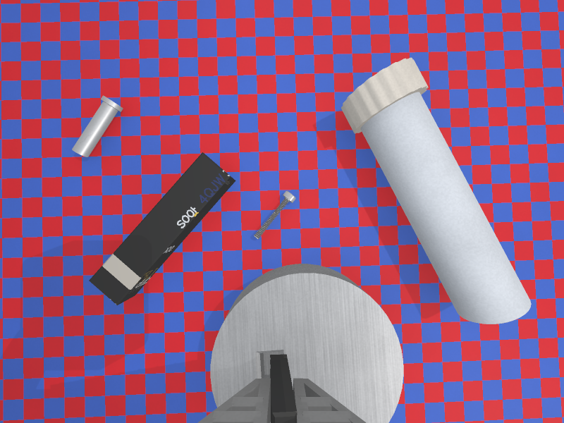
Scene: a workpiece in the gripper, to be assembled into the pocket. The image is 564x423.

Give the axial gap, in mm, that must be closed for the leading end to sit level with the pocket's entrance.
3 mm
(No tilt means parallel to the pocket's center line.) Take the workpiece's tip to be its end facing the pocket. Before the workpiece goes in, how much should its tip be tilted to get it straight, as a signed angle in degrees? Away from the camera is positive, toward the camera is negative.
-6°
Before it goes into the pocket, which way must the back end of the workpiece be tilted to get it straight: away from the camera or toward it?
The back end must be tilted 6° away from the camera.
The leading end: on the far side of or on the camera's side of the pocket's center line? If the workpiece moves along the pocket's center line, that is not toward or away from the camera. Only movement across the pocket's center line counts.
Camera's side
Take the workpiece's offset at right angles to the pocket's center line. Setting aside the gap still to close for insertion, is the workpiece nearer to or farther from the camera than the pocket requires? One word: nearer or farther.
nearer
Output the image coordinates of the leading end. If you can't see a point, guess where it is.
(278, 376)
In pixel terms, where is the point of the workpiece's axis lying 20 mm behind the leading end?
(281, 415)
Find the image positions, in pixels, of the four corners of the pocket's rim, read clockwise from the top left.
(259, 355), (279, 354), (282, 399), (262, 401)
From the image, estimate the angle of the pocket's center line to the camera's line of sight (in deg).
34°
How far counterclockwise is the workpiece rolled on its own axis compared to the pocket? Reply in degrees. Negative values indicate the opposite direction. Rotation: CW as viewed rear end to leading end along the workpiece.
-4
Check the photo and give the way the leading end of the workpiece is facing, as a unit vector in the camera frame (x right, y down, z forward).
[-0.07, 0.12, 0.99]
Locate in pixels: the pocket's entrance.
(271, 377)
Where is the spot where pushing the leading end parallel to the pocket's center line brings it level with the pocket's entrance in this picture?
(278, 370)
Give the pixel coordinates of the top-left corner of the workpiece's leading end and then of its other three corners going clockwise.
(271, 355), (284, 355), (285, 396), (271, 397)
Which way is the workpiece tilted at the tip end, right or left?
Left
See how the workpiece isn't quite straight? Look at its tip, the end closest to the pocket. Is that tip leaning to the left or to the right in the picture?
Left
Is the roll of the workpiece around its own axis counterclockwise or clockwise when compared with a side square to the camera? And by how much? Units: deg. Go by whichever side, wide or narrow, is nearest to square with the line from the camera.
Clockwise, 5°
